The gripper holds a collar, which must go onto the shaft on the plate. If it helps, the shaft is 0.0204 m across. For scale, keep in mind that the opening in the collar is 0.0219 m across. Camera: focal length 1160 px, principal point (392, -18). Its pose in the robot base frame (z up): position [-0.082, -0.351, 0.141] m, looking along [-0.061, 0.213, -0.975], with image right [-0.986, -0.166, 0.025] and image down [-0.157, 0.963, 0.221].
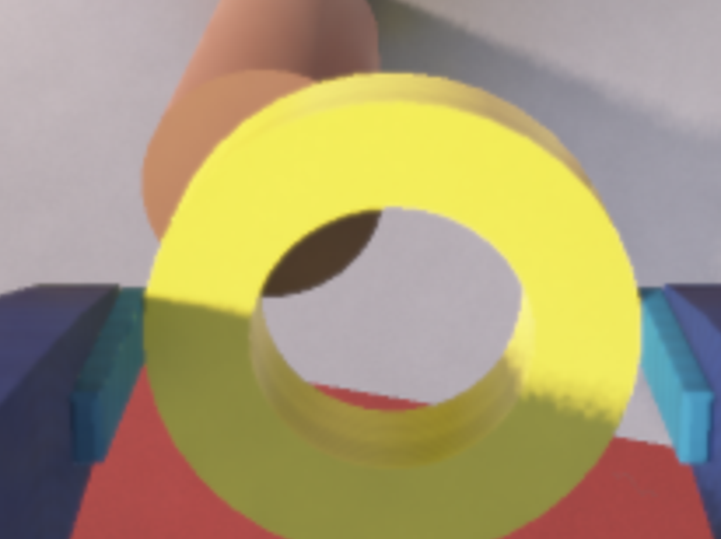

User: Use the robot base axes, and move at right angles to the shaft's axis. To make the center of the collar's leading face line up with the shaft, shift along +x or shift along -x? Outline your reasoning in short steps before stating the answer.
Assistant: Move right ≈ -11.2 mm, along [-1.00, -0.09, 0.00]
Move to the far side ≈ -7.8 mm, along [-0.09, 1.00, 0.00]
x: -11.2 × -1.0 + -7.8 × -0.09 = 11.9 mm
So: +x
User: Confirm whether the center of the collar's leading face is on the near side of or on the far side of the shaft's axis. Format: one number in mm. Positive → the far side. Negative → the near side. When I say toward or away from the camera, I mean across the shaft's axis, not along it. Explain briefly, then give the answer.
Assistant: Leading end at (391, 292), shaft at (263, 186)
Gap along the axis ≈ 2.4 mm
Pushed straight on, it lands at (391, 279)
Its miss has a component of 85.0 px to the far side
Scale that way ≈ 10.97 px/mm
Offset = 85.0 / 10.97 = 7.7 mm
So: +7.7
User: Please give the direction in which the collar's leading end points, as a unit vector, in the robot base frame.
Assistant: [-0.03, 0.02, -1.00]
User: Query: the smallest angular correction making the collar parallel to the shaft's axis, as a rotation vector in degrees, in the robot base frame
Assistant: [-1, -2, 0]
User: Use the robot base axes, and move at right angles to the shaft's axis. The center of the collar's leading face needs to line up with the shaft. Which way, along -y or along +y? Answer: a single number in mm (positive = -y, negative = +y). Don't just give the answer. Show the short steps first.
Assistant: Move right ≈ -11.2 mm, along [-1.00, -0.09, 0.00]
Move to the far side ≈ -7.8 mm, along [-0.09, 1.00, 0.00]
y: -11.2 × -0.09 + -7.8 × 1.0 = -6.8 mm
So: +6.8
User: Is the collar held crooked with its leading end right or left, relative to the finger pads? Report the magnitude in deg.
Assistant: 0°
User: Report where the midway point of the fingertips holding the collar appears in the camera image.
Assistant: (391, 315)
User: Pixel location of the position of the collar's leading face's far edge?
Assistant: (376, 495)
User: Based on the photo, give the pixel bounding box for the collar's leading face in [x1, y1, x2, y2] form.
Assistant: [164, 73, 618, 495]
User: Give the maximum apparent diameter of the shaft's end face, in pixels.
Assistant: 244
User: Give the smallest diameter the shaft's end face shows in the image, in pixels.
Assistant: 226
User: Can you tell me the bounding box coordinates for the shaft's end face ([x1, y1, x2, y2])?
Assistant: [141, 70, 385, 297]
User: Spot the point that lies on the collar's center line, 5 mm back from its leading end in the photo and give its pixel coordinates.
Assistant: (391, 321)
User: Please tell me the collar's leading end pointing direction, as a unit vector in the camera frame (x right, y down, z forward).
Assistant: [0.00, -0.20, 0.98]
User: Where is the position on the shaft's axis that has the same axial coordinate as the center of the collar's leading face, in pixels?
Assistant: (261, 198)
